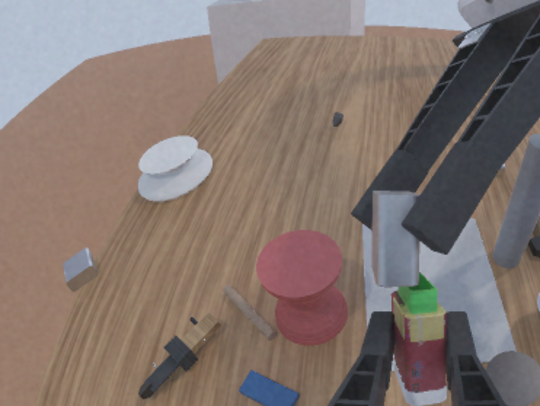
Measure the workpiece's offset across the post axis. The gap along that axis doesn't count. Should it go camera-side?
No.
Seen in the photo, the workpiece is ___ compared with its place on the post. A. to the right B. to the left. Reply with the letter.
B
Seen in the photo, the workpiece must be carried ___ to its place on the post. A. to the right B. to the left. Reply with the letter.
A
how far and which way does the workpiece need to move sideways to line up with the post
8.6 mm right
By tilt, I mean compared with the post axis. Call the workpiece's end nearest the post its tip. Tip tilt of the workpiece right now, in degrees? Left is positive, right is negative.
+3°
